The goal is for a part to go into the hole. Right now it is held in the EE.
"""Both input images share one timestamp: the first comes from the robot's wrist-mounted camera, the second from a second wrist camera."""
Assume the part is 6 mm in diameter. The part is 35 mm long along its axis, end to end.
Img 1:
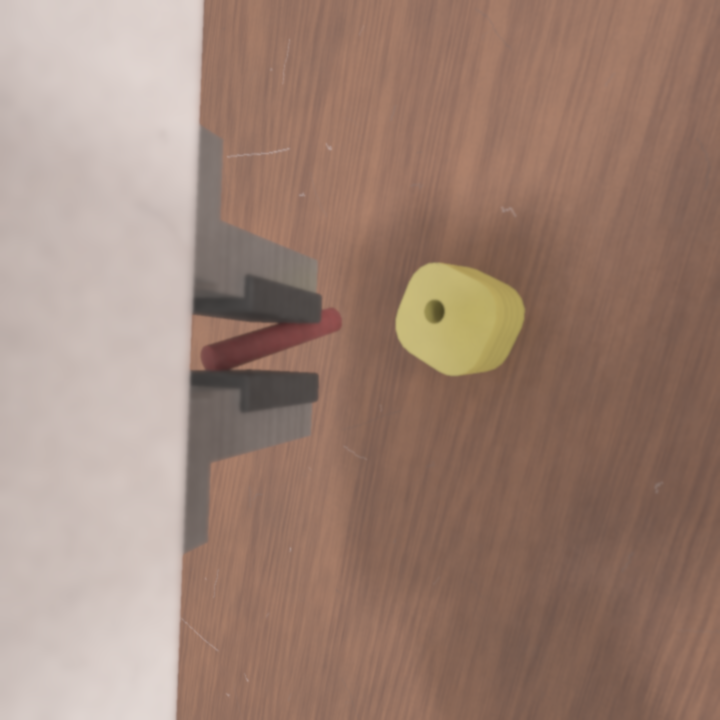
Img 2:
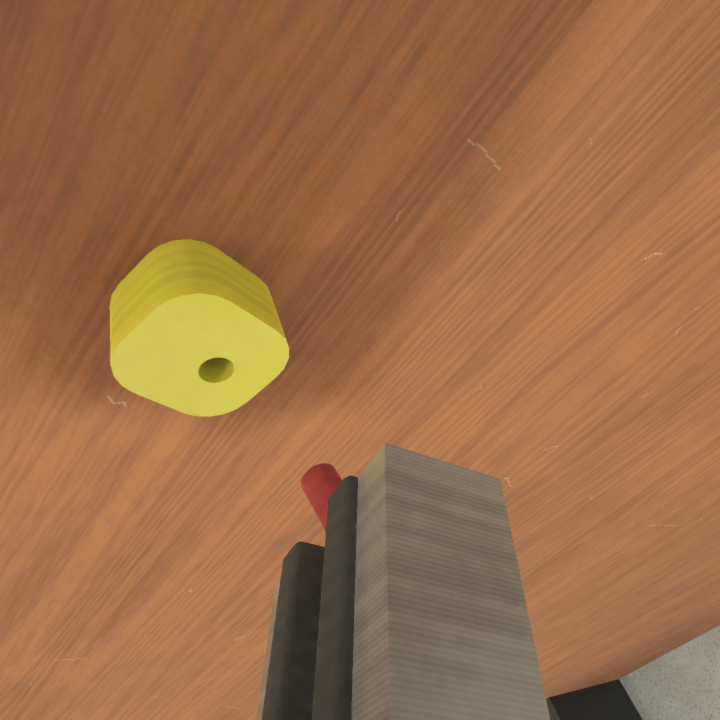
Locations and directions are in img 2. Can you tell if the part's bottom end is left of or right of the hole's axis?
Right
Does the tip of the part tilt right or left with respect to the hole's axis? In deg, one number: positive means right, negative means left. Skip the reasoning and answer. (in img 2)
-9
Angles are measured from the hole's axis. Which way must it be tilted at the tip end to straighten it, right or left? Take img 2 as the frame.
right
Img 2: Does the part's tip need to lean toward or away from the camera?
It needs to lean toward the camera.
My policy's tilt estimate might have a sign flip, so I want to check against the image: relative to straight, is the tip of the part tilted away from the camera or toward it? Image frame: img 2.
The tip is tilted away from the camera.
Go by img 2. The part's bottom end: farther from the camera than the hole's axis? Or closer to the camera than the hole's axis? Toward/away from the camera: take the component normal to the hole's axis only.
Farther
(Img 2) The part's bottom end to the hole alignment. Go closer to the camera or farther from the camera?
Closer
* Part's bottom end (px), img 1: x=334, y=319
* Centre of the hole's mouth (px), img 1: x=434, y=311
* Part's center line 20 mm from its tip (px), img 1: x=268, y=341
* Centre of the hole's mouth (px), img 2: x=216, y=370
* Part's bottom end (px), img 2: x=317, y=476
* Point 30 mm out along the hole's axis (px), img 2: x=245, y=516
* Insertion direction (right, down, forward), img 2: [-0.32, -0.69, 0.66]
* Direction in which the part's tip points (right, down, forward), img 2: [-0.45, -0.50, 0.74]
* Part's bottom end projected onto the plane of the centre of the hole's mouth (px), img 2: x=283, y=368
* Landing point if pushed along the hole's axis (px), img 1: x=396, y=319
